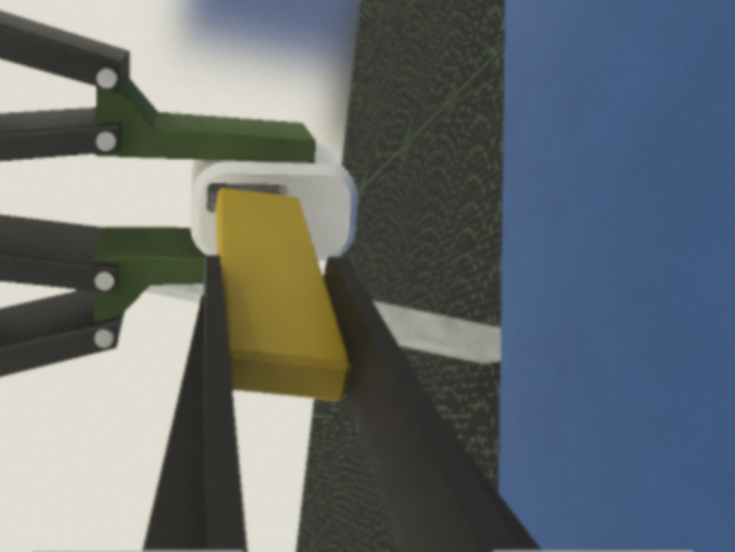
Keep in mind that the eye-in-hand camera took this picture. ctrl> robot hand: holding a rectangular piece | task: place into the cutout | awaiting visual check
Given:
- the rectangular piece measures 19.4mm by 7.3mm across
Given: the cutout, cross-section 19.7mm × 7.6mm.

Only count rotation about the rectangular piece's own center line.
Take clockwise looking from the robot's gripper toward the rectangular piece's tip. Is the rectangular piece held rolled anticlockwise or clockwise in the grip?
Clockwise
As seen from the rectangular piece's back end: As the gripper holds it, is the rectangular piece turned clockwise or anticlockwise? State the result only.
Clockwise
